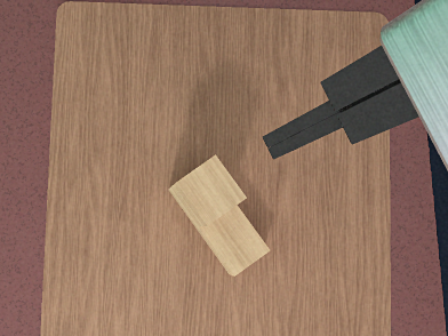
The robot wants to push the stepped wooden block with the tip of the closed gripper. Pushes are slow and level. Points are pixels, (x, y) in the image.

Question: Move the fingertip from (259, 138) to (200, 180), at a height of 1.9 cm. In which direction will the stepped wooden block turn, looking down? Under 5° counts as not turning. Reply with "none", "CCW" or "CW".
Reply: CCW
